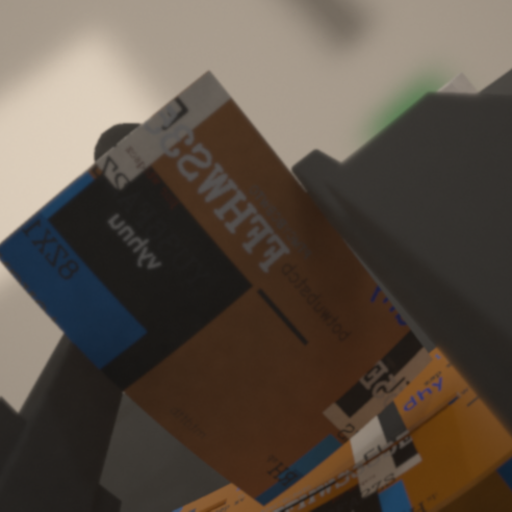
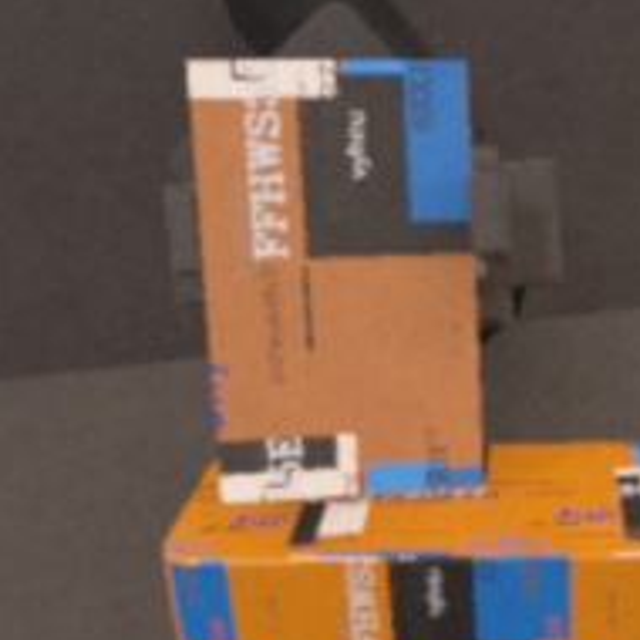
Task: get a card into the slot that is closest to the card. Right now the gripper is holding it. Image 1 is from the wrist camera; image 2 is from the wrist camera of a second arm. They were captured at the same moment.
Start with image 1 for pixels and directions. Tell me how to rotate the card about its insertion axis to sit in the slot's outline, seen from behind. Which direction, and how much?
Clockwise, 13 degrees

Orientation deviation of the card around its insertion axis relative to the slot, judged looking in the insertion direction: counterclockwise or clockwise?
counterclockwise

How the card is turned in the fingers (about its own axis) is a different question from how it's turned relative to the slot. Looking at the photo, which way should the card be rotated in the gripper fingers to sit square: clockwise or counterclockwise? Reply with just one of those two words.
clockwise

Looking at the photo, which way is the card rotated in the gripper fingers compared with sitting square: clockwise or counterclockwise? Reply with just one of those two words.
counterclockwise

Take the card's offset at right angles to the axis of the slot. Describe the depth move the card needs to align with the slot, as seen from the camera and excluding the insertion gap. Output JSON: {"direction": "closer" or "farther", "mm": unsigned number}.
{"direction": "closer", "mm": 6}

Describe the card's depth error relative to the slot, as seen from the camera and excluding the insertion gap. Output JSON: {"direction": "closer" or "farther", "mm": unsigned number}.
{"direction": "farther", "mm": 6}

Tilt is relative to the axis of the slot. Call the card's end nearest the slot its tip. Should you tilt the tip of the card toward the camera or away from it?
toward

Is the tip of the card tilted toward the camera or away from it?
away
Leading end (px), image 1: (351, 437)
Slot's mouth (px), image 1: (356, 466)
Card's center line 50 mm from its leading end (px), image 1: (220, 302)
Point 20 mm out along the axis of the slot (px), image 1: (306, 411)
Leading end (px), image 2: (355, 494)
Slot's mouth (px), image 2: (369, 497)
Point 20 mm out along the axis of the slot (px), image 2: (362, 410)
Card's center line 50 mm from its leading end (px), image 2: (340, 248)
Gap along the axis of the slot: 4 mm
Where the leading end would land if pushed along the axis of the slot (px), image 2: (356, 511)
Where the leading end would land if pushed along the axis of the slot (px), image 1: (360, 447)

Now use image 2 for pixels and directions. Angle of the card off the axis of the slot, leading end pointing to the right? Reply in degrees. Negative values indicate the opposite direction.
-2
